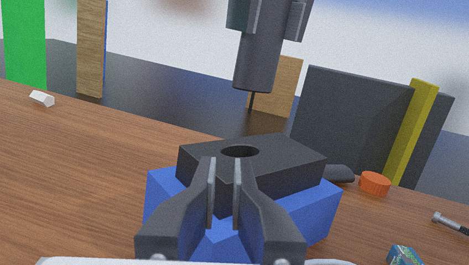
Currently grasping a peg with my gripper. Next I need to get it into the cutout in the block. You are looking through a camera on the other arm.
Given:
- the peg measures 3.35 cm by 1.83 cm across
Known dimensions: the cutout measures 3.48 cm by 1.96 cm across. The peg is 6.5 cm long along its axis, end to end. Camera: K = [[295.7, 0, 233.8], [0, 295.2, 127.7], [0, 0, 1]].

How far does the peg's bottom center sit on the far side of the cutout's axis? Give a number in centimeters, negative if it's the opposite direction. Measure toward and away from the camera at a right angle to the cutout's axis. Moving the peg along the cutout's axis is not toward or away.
0.00
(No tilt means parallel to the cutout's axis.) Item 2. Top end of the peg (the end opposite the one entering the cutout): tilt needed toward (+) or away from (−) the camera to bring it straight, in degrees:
5°
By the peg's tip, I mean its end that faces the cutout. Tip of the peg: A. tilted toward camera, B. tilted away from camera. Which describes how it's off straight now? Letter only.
A
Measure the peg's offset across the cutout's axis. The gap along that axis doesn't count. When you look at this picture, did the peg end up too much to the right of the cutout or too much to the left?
left
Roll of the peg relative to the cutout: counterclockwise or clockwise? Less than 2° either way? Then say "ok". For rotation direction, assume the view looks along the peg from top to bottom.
clockwise
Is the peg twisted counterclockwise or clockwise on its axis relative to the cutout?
clockwise
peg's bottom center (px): [251, 90]
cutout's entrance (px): [241, 150]
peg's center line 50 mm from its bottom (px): [267, 15]
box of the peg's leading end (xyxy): [232, 87, 270, 93]
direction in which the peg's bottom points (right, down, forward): [-0.19, 0.95, 0.24]
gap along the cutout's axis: 4.57 cm
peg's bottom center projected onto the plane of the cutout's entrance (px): [239, 149]
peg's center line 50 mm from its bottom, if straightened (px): [268, 14]
